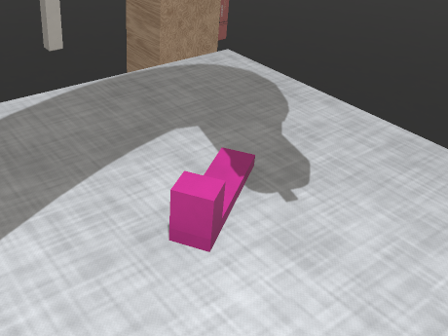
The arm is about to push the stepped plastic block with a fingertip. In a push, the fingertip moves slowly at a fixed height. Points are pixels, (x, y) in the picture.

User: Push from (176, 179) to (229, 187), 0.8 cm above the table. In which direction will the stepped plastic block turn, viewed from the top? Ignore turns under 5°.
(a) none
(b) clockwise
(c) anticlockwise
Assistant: b
